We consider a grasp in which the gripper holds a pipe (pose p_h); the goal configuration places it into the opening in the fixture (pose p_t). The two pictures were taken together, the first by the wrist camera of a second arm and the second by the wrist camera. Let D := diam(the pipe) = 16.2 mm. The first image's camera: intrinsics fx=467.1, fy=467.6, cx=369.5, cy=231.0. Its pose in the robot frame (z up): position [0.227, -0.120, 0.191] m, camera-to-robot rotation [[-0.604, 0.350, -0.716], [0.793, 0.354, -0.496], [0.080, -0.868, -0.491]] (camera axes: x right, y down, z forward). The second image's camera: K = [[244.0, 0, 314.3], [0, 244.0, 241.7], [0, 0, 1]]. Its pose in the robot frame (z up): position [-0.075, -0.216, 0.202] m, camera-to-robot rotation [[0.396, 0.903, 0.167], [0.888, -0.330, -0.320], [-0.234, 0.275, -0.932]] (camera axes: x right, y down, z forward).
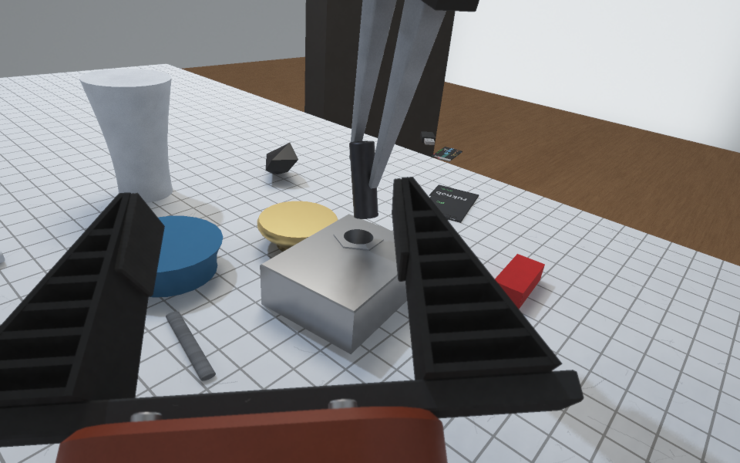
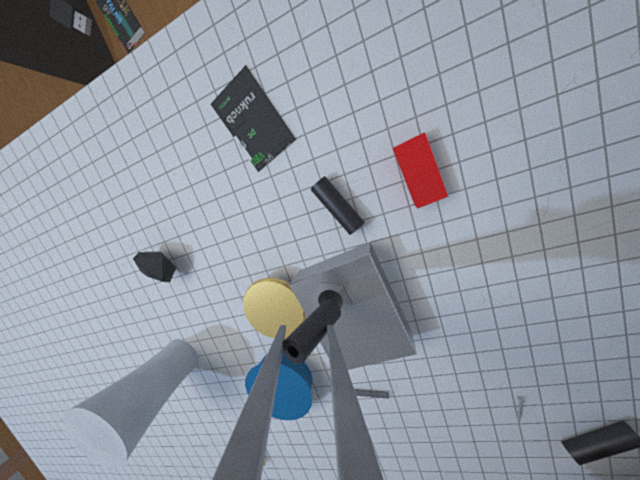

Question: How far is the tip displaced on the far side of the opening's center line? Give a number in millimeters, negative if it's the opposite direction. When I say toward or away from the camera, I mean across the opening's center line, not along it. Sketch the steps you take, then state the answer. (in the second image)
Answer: The second image: tip at [330, 310], opening at [330, 301]
The first image: tip at [366, 216], opening at [358, 236]
Let g be the gap along the axis, d the offset away from the second image's camera, and s the offset to the right in the second image
s ≈ 2.5 mm
In the second image it looks 5.9 mm out along the axis: 0.52 g + 0.85 d - 0.01 s = 5.9
In the first image it looks 13.9 mm out along the axis: 0.86 g - 0.13 d - 0.49 s = 13.9
Solving: g = 17.1 mm, d = -3.5 mm
So: -3.5
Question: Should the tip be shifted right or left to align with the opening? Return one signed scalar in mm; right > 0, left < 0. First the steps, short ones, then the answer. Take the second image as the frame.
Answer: Tip at [330, 310], opening at [330, 301]
Gap along the axis ≈ 16.9 mm
Pushed straight in, it lands at [334, 298]
Its miss has a component of 3.2 px right
Scale that way ≈ 1.28 px/mm
Offset = 3.2 / 1.28 = 2.5 mm
So: -2.5
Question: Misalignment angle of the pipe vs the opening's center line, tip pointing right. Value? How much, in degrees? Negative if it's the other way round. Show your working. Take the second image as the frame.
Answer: Tip at [330, 310]
30 mm back along its center line: [309, 333]
If it were straight, that would be at [322, 336]
The difference has a component of 13.1 px left
At about 1.64 px/mm, that's 13.1 / 1.64 = 8.0 mm
Its rear end leans asin(8.0 / 30) = 15° that way, so its tip points right
So: 15
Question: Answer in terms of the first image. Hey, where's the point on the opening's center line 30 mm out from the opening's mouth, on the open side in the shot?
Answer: [361, 196]
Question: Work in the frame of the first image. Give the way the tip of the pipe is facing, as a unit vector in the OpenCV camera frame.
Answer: [0.05, 0.96, 0.27]
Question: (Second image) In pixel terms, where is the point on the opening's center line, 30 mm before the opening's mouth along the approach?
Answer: [322, 323]
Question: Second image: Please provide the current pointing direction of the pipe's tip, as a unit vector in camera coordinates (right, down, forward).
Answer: [0.49, -0.25, 0.83]
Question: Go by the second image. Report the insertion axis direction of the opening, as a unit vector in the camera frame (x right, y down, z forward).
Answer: [0.23, -0.28, 0.93]
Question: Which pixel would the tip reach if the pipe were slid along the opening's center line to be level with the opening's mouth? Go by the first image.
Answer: [364, 238]
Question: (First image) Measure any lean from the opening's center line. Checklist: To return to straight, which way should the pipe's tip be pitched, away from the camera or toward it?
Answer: The tip should be pitched 14° away from the camera.
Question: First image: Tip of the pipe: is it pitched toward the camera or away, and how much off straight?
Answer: Toward, 14°
